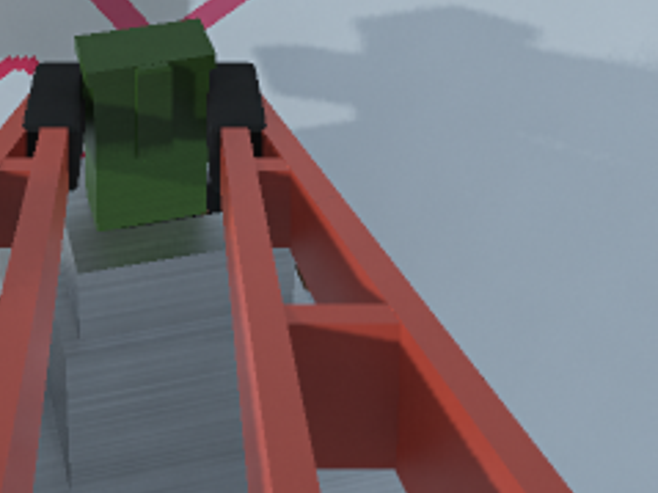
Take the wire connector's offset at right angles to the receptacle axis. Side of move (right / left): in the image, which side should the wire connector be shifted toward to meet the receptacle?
Right
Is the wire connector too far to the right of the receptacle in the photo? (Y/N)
N
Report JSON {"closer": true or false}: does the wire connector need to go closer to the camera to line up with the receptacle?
{"closer": false}
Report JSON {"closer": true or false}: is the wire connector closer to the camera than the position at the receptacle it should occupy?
{"closer": true}
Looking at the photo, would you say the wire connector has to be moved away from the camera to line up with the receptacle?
Yes
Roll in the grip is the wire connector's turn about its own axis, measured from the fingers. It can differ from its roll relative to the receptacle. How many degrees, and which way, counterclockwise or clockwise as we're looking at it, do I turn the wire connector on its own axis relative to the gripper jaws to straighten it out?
14 degrees clockwise
